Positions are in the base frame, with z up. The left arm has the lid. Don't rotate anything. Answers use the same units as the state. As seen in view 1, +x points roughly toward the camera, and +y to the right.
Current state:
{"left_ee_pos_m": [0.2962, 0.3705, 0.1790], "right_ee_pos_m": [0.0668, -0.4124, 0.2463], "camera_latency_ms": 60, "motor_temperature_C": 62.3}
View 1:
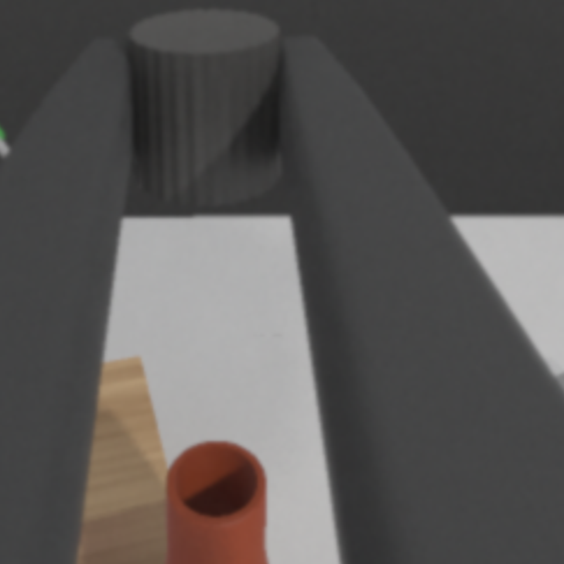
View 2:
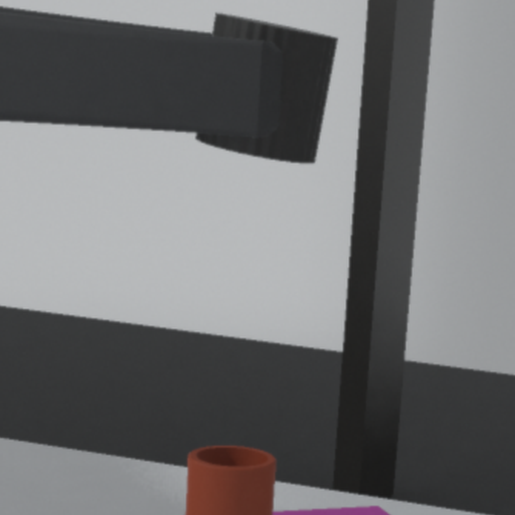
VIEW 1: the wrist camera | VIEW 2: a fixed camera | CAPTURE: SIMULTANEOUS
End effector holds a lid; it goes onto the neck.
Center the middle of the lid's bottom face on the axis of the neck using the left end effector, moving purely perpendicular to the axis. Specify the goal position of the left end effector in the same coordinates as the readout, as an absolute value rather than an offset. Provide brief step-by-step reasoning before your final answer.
Now at [0.2962, 0.3705, 0.1790]
Move by [0.0009, 0.0013, 0.0000]
x: 0.2962 + 0.0009 = 0.2971
y: 0.3705 + 0.0013 = 0.3718
z: 0.1790 + 0.0000 = 0.1790
Answer: [0.2971, 0.3718, 0.1790]

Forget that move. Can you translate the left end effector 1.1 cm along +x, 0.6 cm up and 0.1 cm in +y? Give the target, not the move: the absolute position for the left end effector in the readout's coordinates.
[0.3072, 0.3715, 0.1850]

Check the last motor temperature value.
62.3 C
